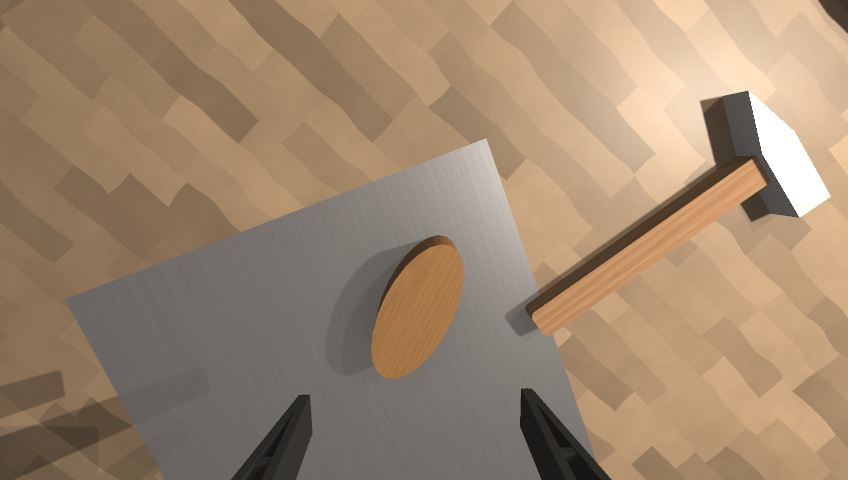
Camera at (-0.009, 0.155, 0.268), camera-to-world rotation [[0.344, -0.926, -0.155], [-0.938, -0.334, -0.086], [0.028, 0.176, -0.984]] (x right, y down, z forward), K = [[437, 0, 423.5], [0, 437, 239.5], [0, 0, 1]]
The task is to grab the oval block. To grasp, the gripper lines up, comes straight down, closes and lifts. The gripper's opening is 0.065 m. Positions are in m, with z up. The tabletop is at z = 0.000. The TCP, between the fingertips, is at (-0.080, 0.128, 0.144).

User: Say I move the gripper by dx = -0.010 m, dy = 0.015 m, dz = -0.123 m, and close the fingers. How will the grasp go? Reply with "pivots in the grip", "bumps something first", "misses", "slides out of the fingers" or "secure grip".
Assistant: bumps something first
